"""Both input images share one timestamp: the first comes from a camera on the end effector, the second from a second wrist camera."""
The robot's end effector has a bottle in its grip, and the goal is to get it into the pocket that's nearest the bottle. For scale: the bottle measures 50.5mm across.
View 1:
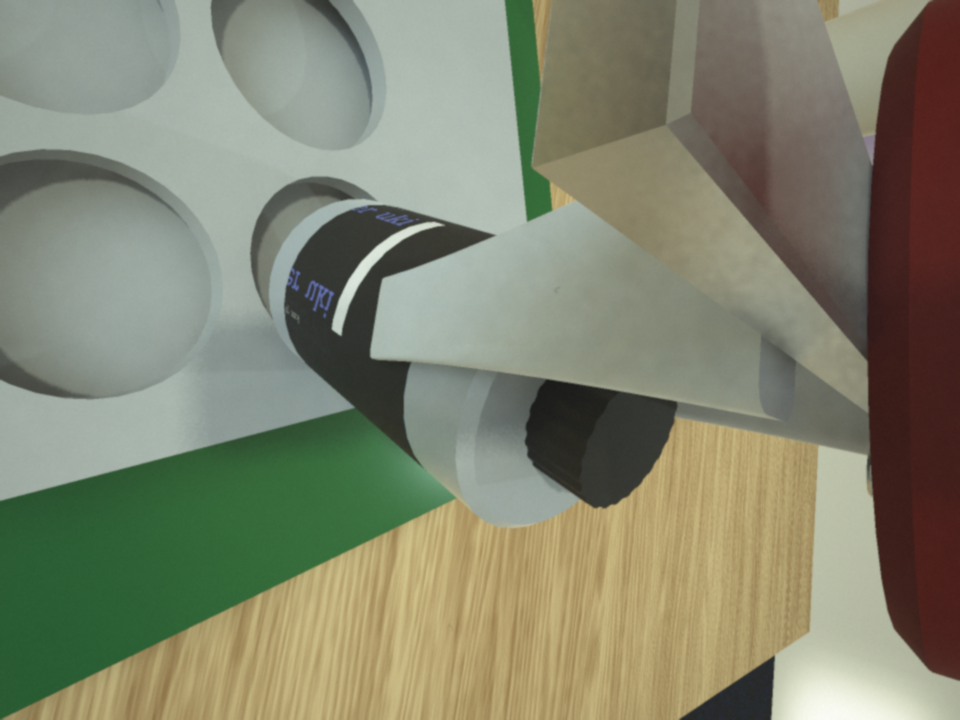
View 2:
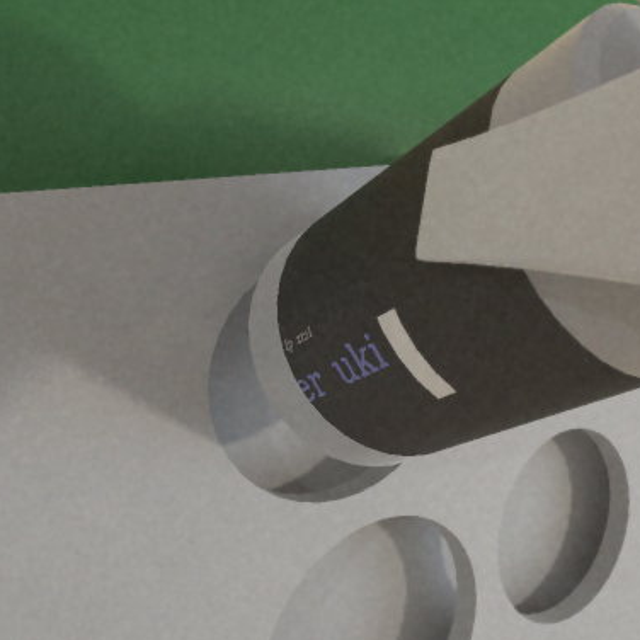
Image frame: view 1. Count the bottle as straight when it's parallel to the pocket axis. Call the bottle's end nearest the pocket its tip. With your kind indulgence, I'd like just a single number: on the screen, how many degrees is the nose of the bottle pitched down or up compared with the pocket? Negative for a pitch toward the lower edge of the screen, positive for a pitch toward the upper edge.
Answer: +19°
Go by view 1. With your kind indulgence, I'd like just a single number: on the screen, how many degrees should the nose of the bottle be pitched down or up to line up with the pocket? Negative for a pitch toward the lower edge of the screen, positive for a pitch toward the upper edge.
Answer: -19°
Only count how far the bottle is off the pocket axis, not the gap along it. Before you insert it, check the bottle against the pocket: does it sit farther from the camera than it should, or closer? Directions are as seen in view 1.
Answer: Closer
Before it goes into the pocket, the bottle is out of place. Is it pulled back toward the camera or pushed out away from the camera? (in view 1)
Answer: Pulled back
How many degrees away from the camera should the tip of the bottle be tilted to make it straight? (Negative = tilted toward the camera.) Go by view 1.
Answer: -10°
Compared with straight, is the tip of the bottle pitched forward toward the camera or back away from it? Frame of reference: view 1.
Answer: The tip is pitched back away from the camera.
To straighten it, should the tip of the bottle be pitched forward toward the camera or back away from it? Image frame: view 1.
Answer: The tip should be pitched forward toward the camera.
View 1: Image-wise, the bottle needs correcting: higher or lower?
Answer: Higher
